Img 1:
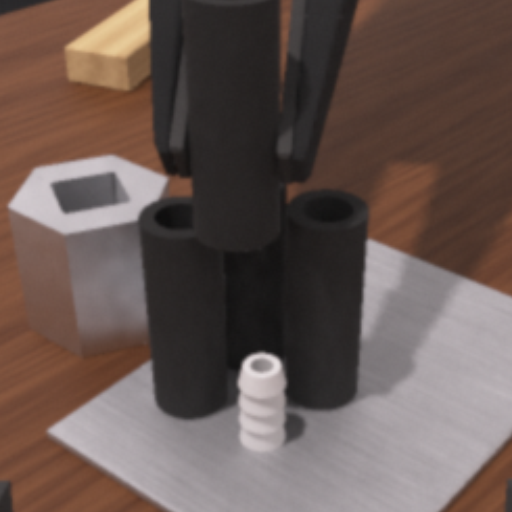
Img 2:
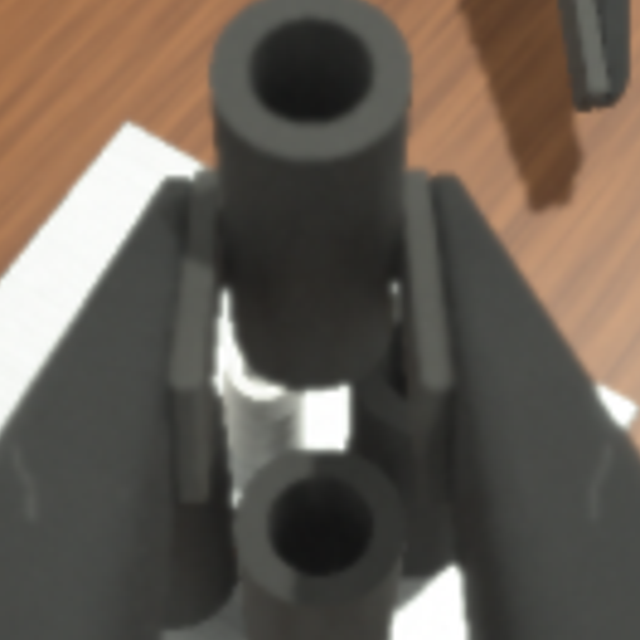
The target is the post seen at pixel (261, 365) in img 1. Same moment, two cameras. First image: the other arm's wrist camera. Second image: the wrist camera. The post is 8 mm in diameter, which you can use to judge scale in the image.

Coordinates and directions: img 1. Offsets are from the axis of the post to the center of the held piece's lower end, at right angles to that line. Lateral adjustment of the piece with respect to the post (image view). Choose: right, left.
Right
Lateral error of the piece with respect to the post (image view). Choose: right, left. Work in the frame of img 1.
Left
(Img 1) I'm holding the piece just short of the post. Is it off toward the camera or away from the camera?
It's off away from the camera.
